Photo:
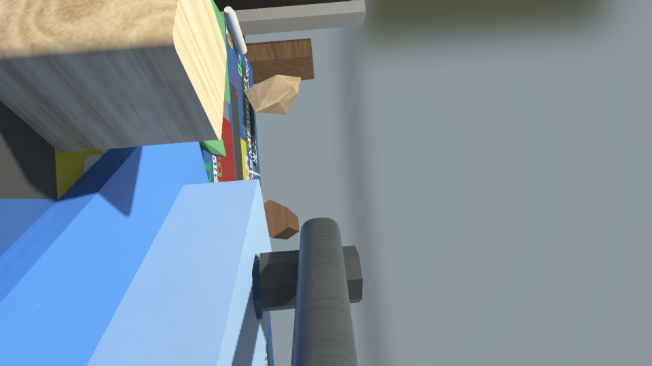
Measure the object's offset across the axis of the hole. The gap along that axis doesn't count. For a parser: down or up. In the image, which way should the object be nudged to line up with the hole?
down
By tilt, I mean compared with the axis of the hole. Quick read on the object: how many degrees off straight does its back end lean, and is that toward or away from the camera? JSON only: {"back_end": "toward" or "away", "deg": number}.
{"back_end": "away", "deg": 7}
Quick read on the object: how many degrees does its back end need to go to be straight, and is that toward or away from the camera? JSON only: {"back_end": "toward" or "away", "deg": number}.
{"back_end": "toward", "deg": 7}
